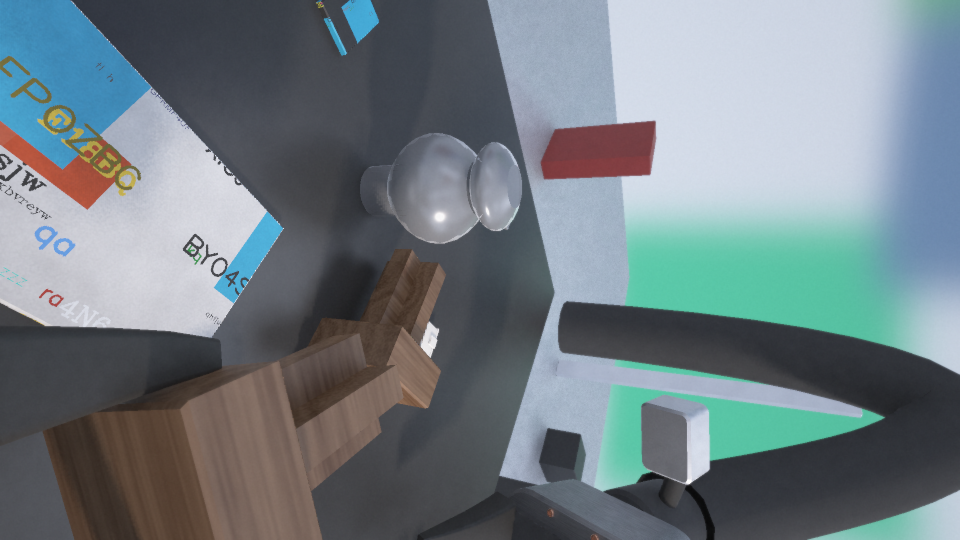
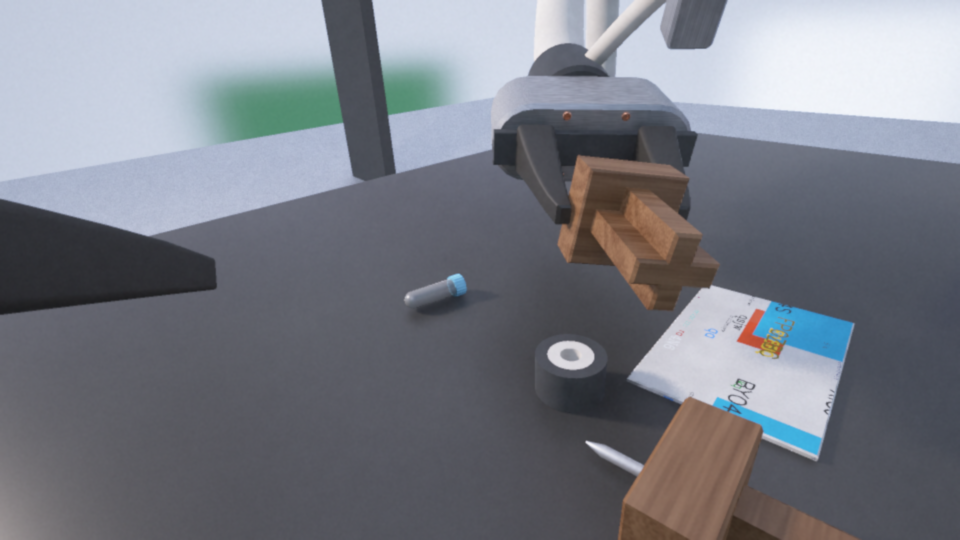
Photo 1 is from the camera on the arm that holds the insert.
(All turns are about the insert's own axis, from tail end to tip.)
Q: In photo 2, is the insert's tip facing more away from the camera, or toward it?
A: toward
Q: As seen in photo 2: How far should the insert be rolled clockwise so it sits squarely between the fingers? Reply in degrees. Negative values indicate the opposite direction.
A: -7
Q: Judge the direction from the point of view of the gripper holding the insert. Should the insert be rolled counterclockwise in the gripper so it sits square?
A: no
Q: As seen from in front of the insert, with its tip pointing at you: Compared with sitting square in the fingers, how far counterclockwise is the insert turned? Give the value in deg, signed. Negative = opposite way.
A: -7
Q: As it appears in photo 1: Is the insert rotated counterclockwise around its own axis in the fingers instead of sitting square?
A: yes
